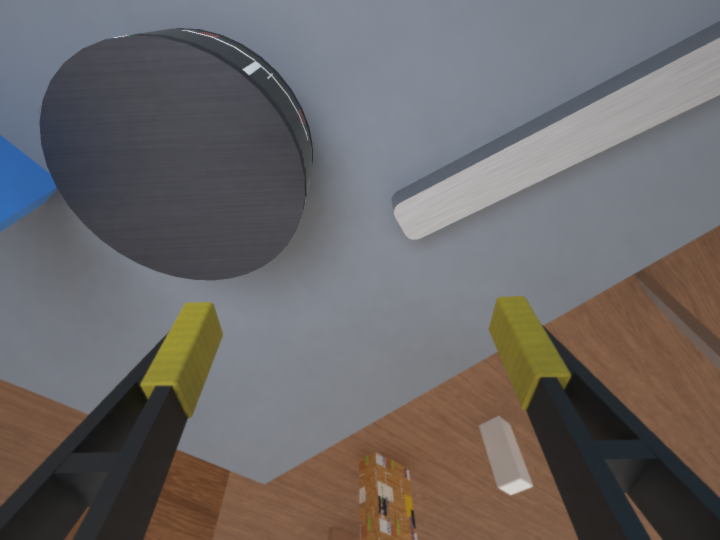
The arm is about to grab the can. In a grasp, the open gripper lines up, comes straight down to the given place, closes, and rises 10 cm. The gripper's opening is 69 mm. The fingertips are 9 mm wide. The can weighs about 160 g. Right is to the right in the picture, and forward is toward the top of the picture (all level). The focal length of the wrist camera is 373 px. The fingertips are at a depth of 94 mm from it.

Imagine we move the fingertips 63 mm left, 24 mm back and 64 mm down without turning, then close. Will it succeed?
No

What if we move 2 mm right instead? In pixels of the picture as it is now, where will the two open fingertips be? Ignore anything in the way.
(227, 318) and (499, 313)

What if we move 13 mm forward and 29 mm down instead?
(237, 219) and (470, 215)
